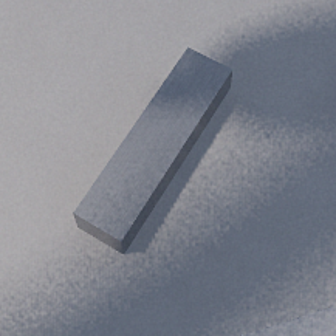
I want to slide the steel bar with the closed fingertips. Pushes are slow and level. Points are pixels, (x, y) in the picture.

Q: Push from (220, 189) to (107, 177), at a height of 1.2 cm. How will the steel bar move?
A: It slides, and turns clockwise by about 35° (seen from above).
